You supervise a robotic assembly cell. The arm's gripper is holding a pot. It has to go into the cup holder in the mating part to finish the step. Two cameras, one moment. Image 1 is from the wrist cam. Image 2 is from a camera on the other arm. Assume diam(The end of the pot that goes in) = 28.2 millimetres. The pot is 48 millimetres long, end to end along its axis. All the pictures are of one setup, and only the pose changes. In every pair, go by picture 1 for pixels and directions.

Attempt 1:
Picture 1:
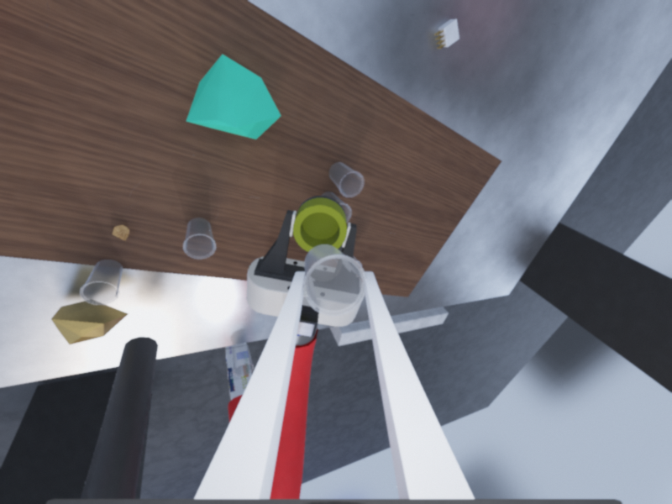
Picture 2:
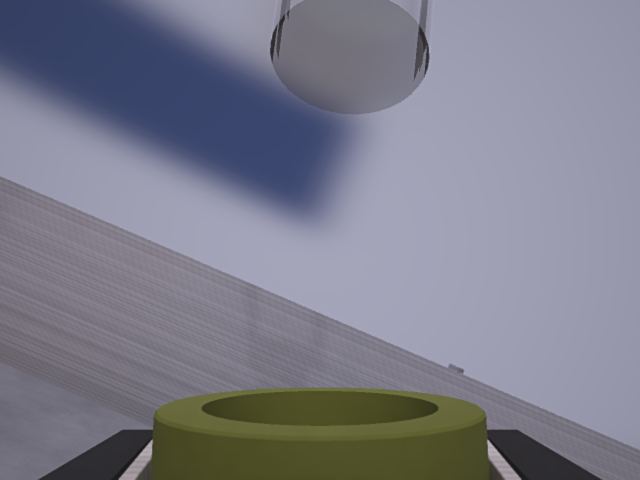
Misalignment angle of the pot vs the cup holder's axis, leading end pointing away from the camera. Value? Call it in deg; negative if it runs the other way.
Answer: 17
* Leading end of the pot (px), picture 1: (324, 263)

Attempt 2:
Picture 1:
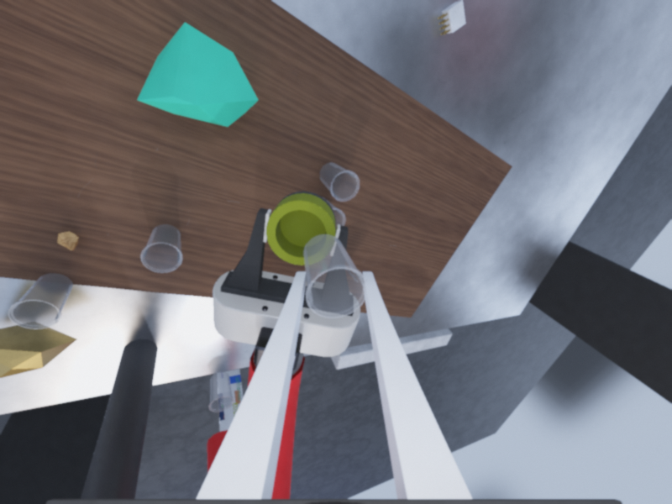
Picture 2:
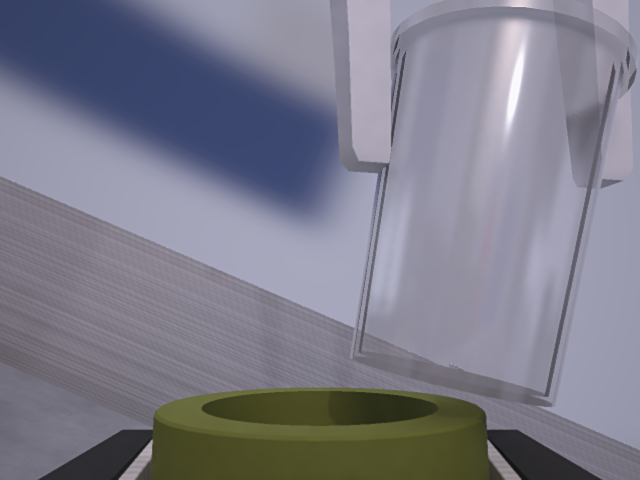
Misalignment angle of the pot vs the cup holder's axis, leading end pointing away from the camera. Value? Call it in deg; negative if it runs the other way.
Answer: -2
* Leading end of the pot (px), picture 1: (323, 252)

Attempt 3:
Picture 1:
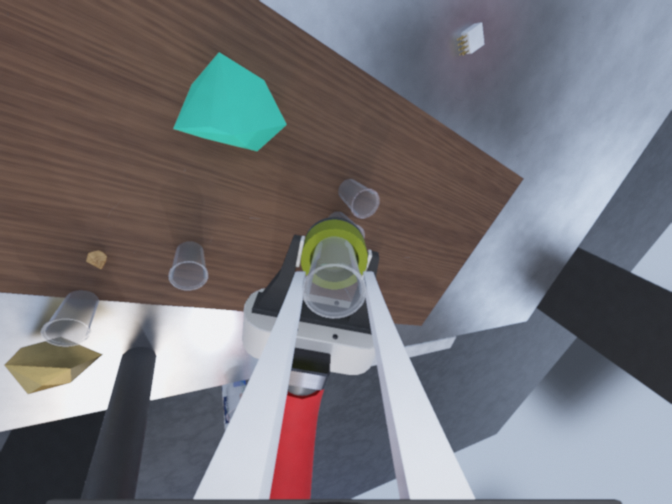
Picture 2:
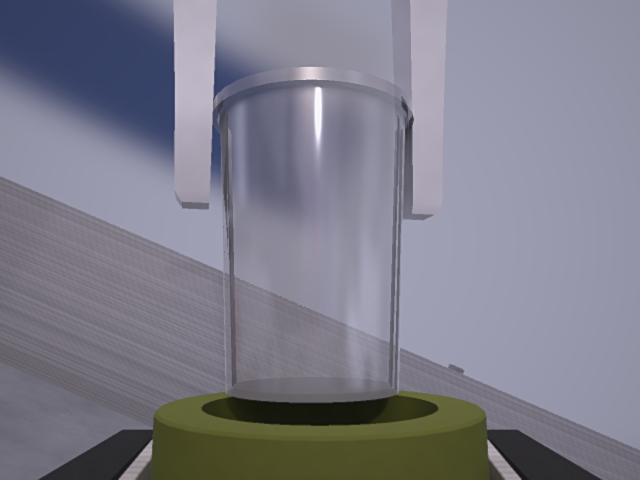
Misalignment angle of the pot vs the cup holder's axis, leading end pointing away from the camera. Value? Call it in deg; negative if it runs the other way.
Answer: 0
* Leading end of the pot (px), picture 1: (334, 254)

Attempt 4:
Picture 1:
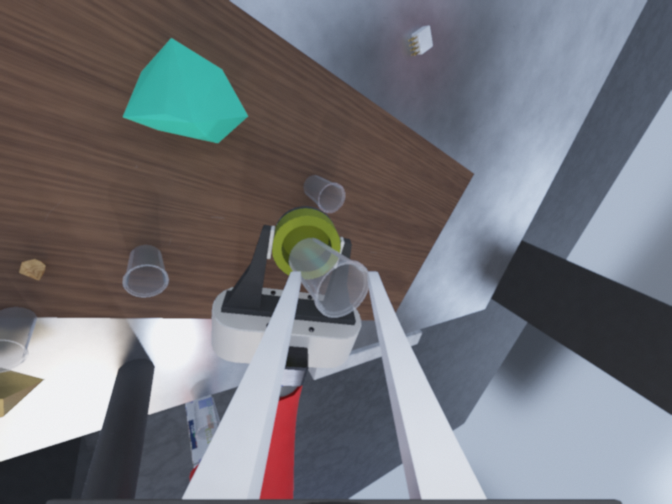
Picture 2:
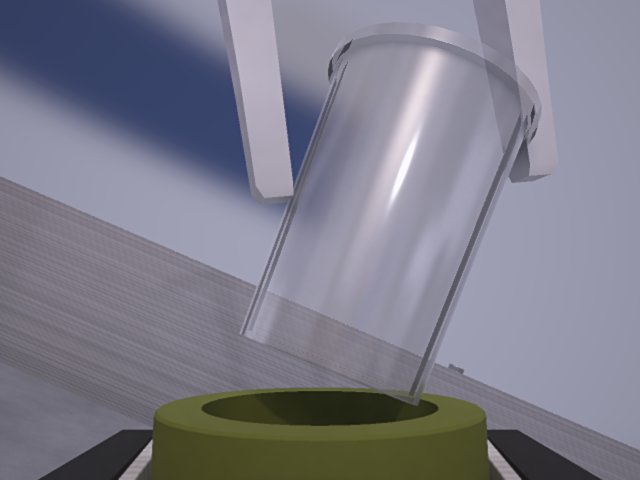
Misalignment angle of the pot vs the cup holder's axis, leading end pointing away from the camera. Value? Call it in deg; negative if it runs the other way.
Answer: -4
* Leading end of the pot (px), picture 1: (308, 257)

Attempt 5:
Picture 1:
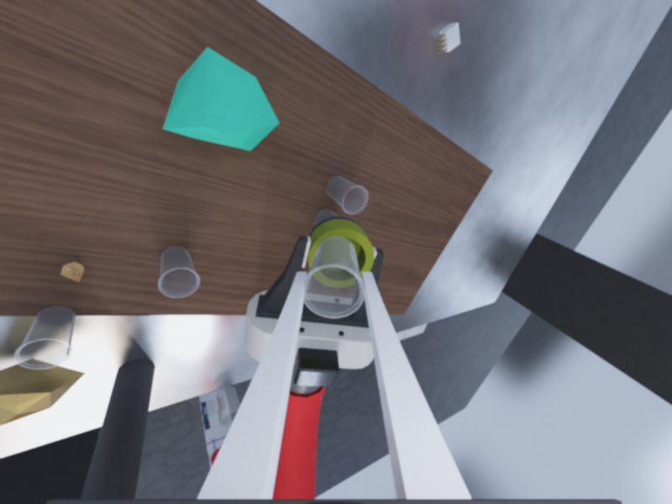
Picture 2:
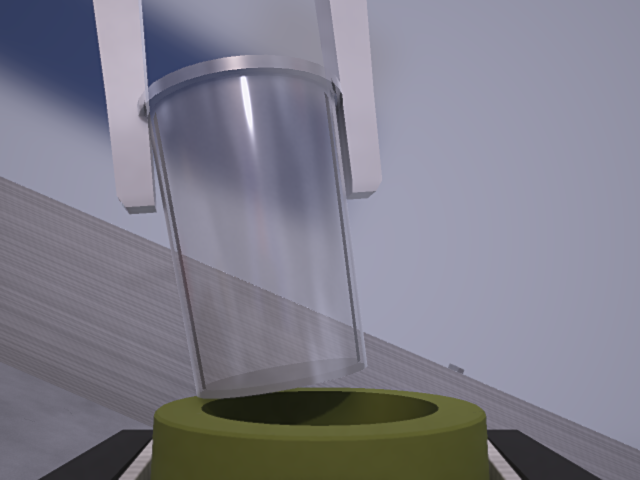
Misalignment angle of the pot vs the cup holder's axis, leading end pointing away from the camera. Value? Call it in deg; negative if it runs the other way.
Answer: 3
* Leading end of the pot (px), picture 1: (336, 254)

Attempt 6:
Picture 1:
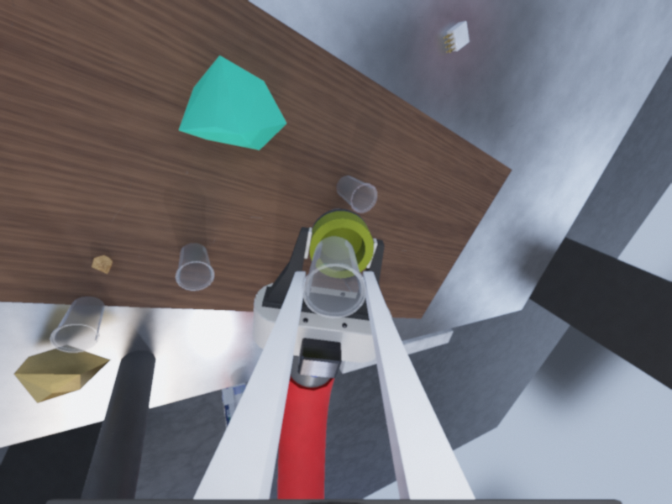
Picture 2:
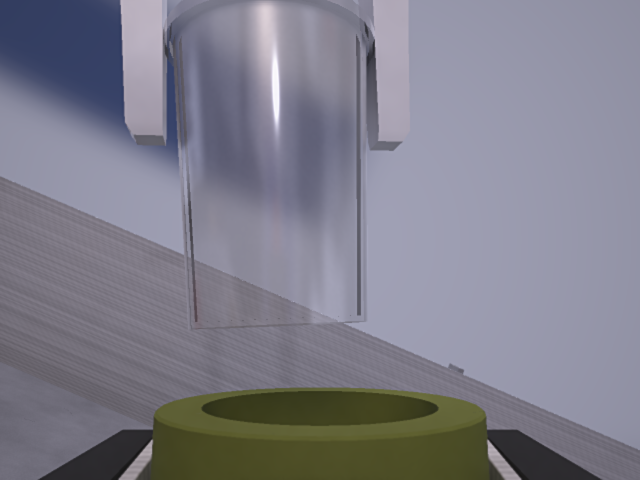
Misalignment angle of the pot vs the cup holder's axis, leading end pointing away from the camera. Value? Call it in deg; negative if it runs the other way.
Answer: 0
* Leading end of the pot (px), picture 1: (334, 254)
